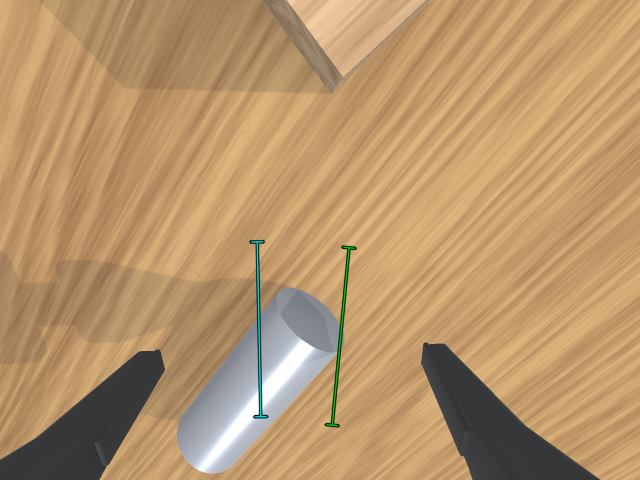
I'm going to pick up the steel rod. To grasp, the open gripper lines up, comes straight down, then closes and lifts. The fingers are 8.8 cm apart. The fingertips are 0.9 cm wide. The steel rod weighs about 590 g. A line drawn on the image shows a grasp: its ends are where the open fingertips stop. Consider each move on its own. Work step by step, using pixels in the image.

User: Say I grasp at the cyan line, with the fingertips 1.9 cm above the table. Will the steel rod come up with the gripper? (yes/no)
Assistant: Open fingertips: (260, 416) and (257, 241)
Way in: a finger hits the steel rod at (246, 442).
Answer: no

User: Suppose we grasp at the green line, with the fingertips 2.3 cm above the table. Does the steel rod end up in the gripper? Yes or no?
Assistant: Open fingertips: (332, 425) and (349, 247)
Way in: clear.
The fingers overlap it by 0.8 cm from their tips.
They meet a corner or a slope.
That's too steep for friction to hold.
Answer: No
